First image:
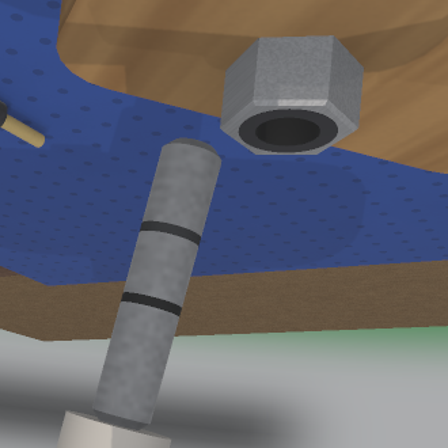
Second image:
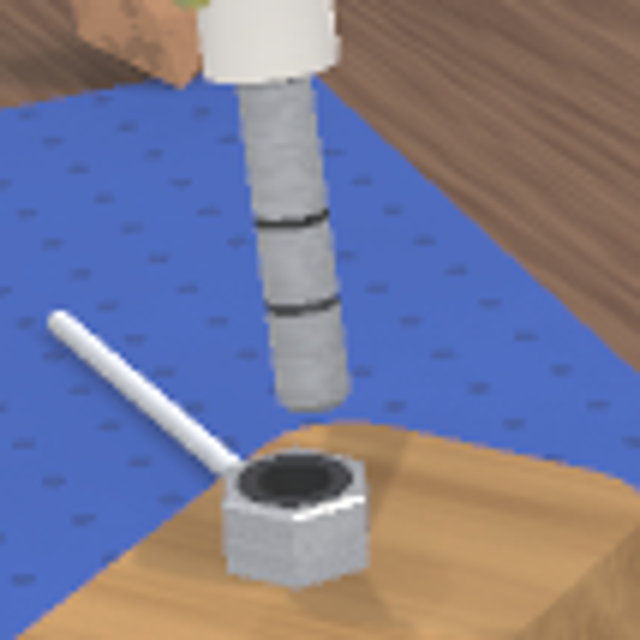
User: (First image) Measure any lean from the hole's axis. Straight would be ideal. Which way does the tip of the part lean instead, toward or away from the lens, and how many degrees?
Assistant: Toward the lens, 5.1°
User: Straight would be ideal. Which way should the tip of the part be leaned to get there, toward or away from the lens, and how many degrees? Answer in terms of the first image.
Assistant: Away from the lens, 5.1°
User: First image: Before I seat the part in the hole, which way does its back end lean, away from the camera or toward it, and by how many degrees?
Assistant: Away from the camera, by 5.1 degrees.
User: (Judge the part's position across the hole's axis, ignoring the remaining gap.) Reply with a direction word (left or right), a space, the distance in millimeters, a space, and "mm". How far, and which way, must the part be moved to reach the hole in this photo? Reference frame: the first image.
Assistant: right 9.3 mm
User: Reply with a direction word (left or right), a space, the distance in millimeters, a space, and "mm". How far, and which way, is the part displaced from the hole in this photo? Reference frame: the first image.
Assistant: left 9.3 mm
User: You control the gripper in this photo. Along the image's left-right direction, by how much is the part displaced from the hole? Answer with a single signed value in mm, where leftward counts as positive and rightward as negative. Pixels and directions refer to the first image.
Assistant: +9.3 mm
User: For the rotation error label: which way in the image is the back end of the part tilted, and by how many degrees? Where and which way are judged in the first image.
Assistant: Left, 9.7°
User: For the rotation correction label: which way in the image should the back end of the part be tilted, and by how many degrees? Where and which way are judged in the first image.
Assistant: Right, 9.7°
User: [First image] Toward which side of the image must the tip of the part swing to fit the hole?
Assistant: Left
